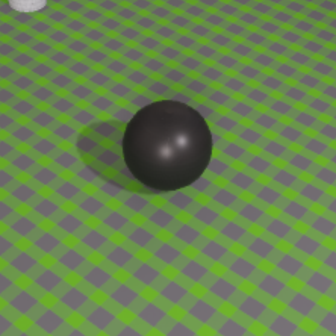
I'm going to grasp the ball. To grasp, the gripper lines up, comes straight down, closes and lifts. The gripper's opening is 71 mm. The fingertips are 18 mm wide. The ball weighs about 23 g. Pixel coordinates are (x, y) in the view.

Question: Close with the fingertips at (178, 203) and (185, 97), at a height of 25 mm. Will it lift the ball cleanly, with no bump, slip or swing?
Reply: Yes.
